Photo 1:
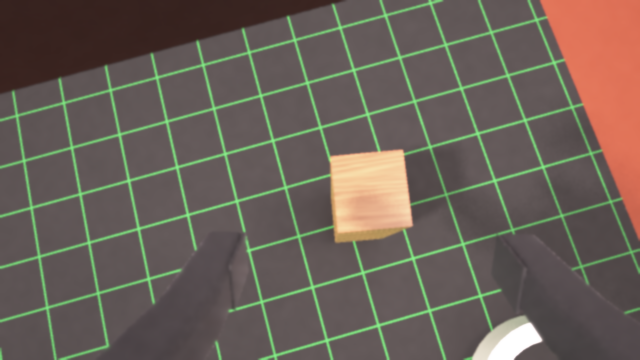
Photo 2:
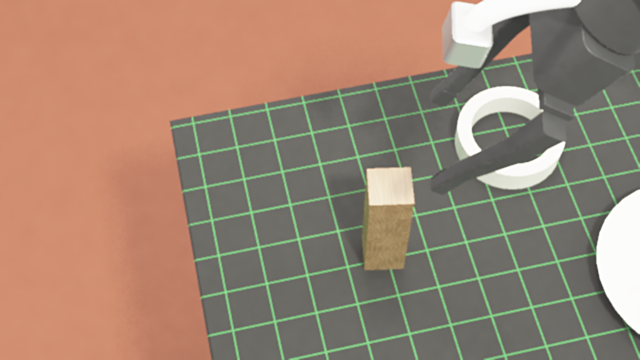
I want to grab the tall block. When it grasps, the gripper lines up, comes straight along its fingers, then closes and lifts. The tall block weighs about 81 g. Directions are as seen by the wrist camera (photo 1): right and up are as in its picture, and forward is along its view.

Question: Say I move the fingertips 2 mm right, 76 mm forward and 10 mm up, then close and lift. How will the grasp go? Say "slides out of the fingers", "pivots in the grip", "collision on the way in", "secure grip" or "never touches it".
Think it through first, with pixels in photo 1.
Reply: Open fingertips: (280, 200) and (427, 201)
Their height above the table: 122 mm
Way in: clear.
Between the pads: nothing. They close 2 mm short of it.
Answer: never touches it

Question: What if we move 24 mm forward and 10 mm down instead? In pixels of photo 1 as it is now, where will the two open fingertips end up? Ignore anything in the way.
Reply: (260, 271) and (462, 273)

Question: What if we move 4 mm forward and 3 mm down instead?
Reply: (249, 261) and (487, 263)

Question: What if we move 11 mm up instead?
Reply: (247, 208) and (493, 210)

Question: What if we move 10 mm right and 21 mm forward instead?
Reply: (291, 240) and (499, 242)

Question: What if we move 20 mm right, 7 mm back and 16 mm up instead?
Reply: (324, 189) and (587, 191)
